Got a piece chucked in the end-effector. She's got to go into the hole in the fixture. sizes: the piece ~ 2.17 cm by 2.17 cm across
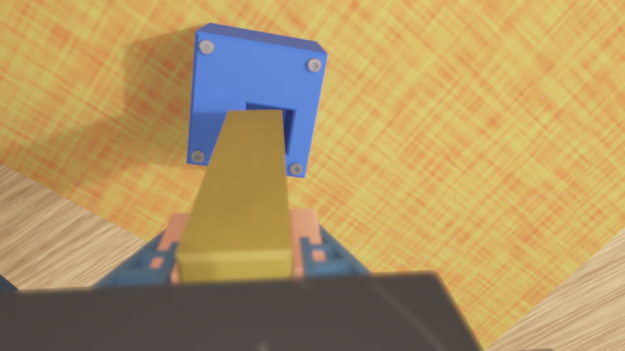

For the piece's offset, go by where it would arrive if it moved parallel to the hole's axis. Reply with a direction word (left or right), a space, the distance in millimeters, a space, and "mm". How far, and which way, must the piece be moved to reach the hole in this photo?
right 4.5 mm

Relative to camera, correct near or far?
Far

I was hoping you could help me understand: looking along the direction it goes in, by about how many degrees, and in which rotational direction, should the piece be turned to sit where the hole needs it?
9° clockwise
